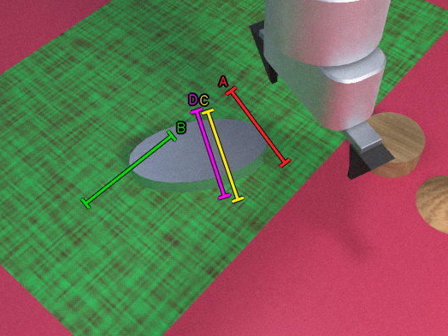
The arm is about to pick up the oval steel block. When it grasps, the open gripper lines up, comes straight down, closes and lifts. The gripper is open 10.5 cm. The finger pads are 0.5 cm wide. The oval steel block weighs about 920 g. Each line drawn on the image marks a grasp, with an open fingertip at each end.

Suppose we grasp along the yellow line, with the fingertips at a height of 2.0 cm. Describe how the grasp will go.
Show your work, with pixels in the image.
Open fingertips: (207, 111) and (237, 199)
Way in: clear.
Between the pads: nothing. They close 0.3 cm short of it.
Answer: The fingers miss it, and close on air.
